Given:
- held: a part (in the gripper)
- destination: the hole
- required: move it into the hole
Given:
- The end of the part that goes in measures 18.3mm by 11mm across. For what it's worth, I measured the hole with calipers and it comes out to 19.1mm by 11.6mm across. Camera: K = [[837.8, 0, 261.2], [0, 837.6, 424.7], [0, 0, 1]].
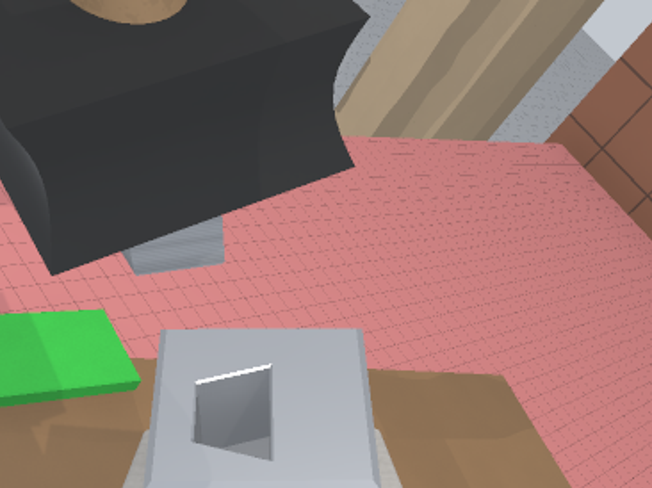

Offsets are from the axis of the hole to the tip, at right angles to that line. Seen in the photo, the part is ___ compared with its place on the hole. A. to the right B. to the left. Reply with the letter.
B
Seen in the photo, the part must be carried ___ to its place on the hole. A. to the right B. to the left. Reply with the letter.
A
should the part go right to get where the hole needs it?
yes
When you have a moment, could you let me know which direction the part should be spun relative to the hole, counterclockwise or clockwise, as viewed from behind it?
Clockwise
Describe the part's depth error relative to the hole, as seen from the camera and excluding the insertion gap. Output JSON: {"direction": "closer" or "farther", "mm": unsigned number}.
{"direction": "farther", "mm": 6}
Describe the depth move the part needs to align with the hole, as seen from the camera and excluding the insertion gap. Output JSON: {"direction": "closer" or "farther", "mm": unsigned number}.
{"direction": "closer", "mm": 6}
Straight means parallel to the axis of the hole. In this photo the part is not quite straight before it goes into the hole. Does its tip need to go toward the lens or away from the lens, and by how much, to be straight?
Toward the lens, 6°
